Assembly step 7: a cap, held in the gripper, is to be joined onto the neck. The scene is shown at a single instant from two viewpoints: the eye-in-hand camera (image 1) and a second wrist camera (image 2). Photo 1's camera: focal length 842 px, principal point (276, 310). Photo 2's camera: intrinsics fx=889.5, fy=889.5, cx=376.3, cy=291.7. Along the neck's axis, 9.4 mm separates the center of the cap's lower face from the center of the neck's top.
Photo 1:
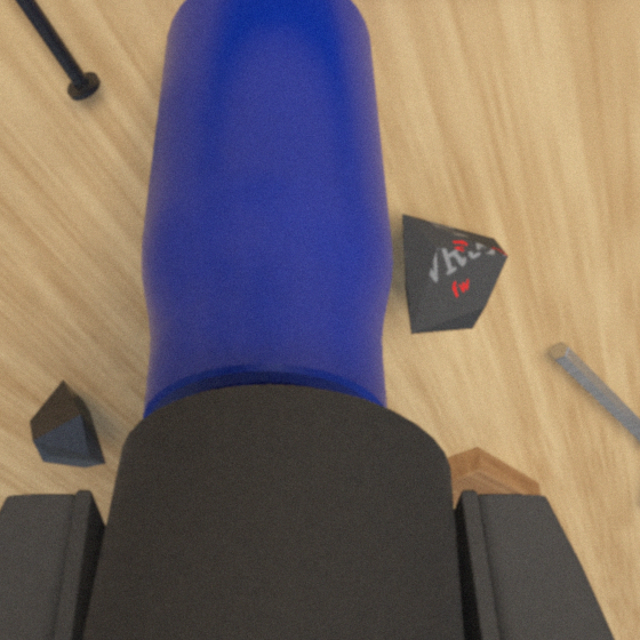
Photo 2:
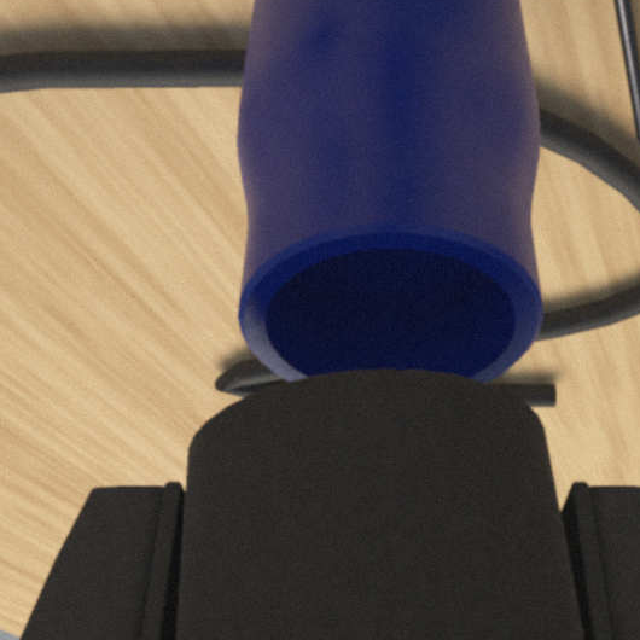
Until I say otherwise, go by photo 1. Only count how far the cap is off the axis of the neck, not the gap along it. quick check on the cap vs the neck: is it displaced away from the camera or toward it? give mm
toward the camera, 8.2 mm
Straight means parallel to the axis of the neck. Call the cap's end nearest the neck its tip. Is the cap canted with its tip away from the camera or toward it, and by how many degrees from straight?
Tip away from the camera, 3°
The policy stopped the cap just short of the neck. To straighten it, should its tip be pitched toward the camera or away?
Its tip should be pitched toward the camera.
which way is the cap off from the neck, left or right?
right
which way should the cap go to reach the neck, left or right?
left
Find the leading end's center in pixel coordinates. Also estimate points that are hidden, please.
(284, 476)
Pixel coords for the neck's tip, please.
(265, 433)
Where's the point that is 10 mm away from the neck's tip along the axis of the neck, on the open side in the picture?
(264, 511)
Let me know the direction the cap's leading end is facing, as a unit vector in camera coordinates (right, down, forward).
[0.06, -0.77, 0.63]
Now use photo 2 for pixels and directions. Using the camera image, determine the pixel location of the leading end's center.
(367, 455)
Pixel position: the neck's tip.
(390, 329)
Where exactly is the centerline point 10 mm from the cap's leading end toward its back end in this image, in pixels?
(374, 555)
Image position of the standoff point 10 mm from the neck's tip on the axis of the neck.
(391, 419)
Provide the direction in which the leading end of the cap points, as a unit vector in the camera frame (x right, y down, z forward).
[-0.06, -0.82, 0.56]
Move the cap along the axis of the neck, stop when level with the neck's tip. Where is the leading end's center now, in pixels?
(368, 374)
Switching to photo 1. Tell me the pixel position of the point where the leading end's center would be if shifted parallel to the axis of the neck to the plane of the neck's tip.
(284, 399)
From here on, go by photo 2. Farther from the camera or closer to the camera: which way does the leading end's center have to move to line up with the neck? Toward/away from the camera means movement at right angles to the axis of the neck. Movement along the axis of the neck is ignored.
closer
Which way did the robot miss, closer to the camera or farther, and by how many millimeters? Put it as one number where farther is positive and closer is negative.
+8.2 mm
